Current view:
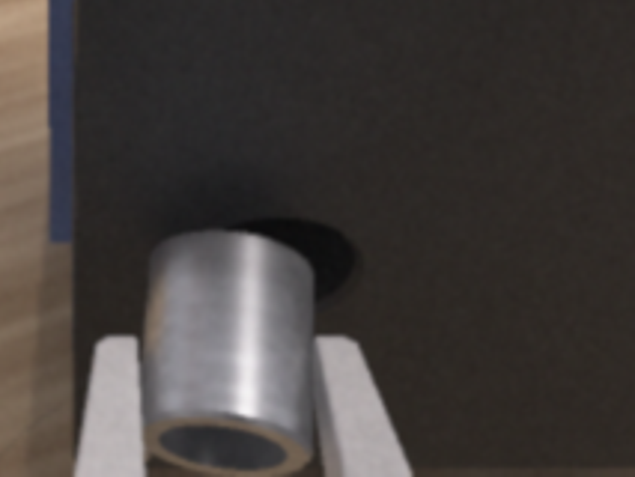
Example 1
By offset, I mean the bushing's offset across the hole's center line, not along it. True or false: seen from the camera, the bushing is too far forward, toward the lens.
True
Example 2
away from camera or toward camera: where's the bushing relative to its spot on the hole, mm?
toward camera, 5.2 mm
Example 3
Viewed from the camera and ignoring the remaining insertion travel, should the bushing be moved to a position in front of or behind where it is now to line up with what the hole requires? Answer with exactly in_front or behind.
behind
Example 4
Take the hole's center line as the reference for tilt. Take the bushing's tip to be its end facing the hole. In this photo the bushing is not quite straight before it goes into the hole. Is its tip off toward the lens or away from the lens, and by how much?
Toward the lens, 8°
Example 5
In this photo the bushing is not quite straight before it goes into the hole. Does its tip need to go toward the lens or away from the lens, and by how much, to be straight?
Away from the lens, 8°
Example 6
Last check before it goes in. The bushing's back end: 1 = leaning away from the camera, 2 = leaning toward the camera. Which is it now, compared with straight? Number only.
1
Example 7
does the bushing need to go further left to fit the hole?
no
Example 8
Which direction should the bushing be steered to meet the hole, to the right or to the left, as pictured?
It should be steered to the right.
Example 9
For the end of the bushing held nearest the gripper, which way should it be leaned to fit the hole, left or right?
right
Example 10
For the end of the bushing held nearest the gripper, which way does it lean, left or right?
left
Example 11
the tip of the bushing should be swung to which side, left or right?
left
